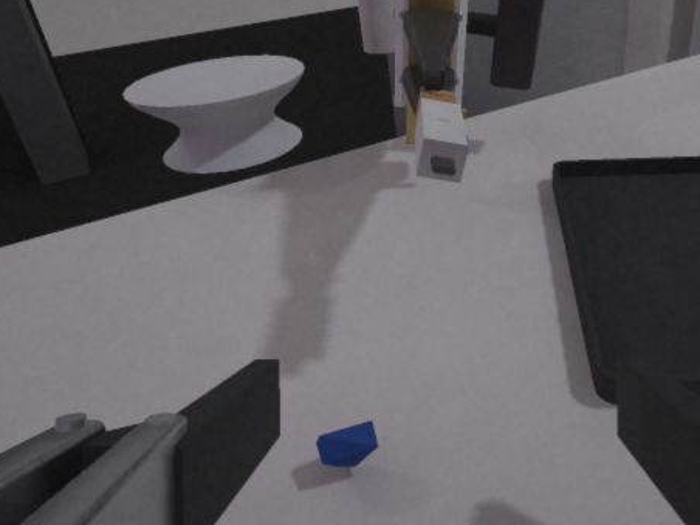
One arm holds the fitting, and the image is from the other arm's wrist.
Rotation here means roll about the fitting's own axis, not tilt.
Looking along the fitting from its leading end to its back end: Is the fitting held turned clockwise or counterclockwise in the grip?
Clockwise

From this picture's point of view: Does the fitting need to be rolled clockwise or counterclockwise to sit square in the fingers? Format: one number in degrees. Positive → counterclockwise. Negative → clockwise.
9
